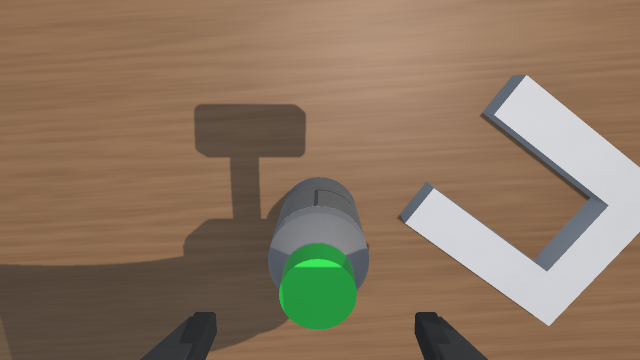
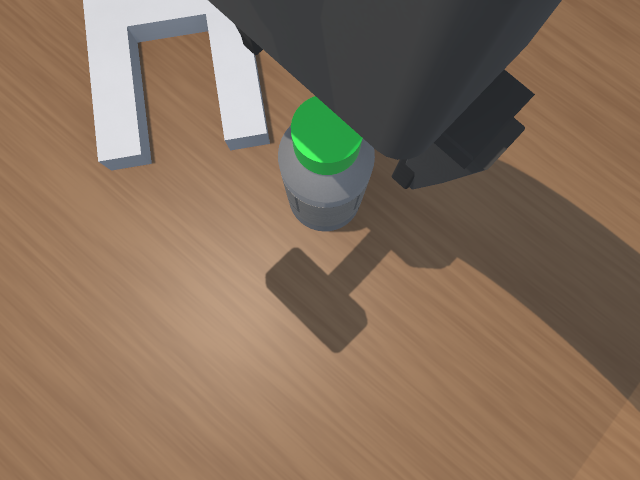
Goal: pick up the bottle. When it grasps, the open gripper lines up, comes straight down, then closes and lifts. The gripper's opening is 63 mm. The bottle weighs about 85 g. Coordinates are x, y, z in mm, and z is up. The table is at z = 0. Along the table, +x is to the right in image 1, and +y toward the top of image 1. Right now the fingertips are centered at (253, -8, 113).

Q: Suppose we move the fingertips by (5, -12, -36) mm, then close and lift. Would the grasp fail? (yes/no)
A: yes

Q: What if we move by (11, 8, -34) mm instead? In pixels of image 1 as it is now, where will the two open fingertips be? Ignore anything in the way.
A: (264, 256) and (424, 256)

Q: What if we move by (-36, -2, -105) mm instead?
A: (198, 220) and (309, 220)

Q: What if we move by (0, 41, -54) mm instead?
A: (242, 163) and (391, 163)
